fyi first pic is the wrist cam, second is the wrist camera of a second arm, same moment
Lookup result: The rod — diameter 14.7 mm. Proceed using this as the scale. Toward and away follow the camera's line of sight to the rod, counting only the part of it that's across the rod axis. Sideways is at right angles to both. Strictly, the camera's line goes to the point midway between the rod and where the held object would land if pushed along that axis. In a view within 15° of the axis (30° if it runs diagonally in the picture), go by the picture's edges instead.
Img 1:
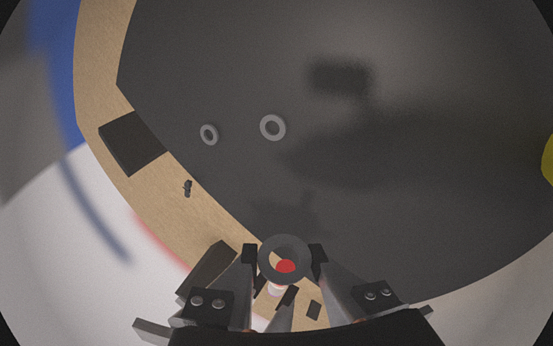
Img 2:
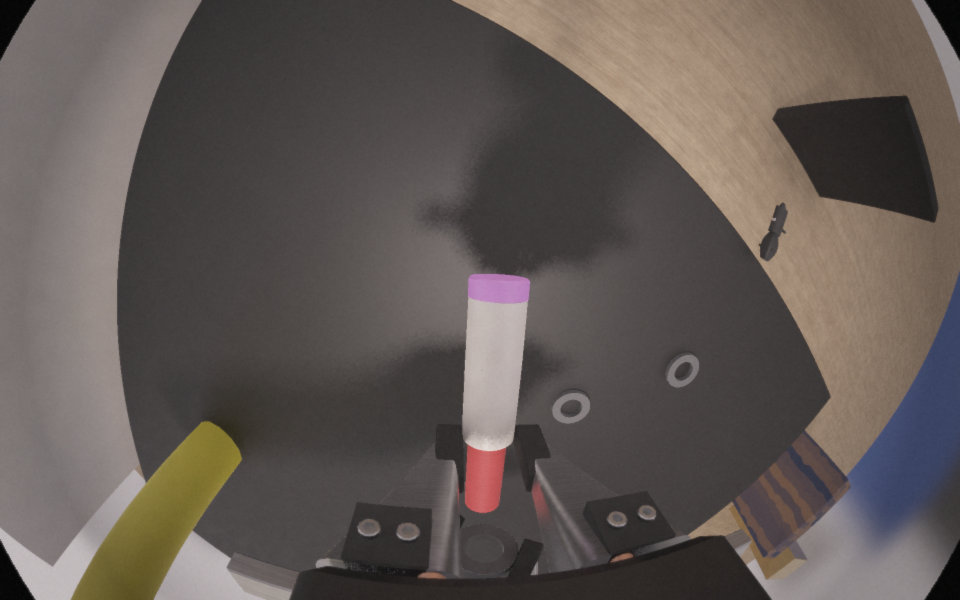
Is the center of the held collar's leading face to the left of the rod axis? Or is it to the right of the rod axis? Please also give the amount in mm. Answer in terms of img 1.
left, 3.0 mm
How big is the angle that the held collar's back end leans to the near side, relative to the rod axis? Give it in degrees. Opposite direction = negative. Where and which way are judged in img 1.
0.0
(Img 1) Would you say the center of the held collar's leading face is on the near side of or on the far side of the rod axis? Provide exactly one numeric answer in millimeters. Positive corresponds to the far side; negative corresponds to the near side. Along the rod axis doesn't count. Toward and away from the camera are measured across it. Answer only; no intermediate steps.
-4.7
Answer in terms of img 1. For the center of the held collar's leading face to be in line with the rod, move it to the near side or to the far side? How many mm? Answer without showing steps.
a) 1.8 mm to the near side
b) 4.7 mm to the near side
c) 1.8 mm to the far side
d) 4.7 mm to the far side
d
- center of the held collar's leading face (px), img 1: [283, 260]
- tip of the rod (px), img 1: [285, 268]
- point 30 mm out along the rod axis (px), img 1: [291, 254]
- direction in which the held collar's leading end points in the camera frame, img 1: [-0.08, 0.70, 0.71]
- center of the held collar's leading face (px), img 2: [484, 547]
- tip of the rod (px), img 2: [482, 500]
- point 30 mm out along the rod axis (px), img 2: [478, 541]
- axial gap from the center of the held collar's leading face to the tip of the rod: 28.6 mm
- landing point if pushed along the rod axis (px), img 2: [488, 508]
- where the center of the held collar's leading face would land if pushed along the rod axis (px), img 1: [279, 272]
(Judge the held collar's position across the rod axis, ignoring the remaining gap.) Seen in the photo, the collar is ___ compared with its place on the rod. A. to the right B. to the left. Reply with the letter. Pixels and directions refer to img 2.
A
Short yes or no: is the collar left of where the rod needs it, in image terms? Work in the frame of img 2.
No
